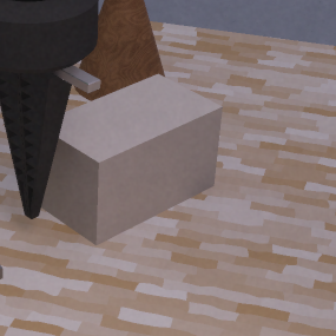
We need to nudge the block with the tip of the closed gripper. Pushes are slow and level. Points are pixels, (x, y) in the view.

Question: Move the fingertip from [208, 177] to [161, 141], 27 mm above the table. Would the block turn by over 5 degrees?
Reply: Yes

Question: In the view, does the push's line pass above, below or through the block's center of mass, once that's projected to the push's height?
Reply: Above it

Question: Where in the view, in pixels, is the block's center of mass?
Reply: [128, 156]

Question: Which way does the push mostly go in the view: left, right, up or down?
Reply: left
